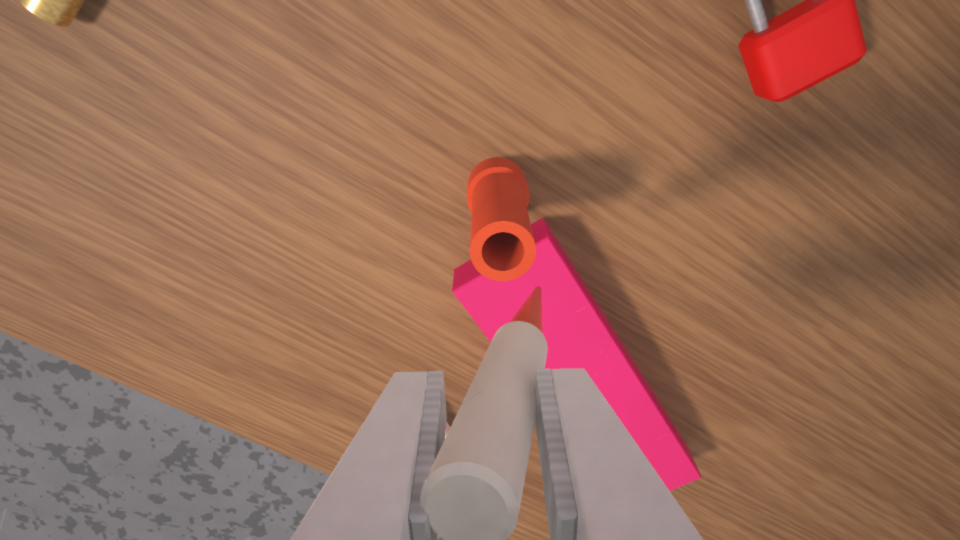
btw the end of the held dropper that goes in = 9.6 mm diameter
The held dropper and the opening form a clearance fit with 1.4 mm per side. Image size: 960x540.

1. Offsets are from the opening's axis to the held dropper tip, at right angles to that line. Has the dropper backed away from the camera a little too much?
Yes
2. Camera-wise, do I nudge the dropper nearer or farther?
nearer
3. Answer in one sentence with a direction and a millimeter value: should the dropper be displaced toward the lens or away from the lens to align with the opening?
It should be displaced 13 mm toward the lens.
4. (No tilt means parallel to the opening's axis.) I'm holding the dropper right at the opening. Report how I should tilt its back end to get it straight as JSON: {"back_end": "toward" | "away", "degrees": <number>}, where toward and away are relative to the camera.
{"back_end": "away", "degrees": 15}
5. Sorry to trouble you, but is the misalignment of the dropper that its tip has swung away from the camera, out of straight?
Yes
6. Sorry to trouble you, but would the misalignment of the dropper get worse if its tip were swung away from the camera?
Yes
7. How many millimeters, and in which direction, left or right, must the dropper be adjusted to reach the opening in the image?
9 mm, left
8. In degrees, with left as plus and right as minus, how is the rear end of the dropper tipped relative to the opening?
+8°
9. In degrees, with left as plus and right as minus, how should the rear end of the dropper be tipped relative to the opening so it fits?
-8°
